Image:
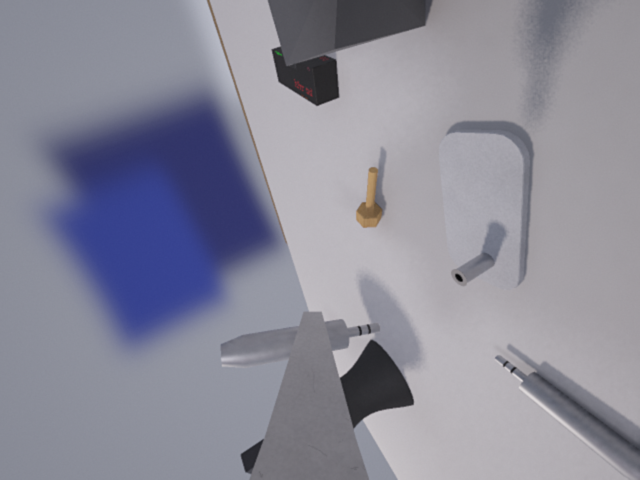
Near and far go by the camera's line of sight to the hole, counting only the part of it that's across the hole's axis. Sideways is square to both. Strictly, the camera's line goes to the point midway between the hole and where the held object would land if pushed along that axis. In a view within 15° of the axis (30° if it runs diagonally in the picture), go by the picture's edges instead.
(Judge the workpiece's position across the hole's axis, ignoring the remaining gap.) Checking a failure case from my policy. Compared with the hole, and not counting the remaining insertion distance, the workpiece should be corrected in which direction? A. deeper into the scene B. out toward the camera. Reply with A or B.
B
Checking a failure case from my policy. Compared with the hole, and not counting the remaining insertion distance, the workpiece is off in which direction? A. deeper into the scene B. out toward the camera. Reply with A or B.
A
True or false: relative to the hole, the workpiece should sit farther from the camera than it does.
False
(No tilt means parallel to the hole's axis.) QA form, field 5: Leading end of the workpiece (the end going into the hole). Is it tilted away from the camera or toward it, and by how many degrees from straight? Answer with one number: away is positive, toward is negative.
11°
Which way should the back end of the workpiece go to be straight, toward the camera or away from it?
Away from the camera, by 11°.
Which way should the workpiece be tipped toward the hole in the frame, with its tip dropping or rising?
rising
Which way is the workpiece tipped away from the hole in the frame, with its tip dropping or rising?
dropping
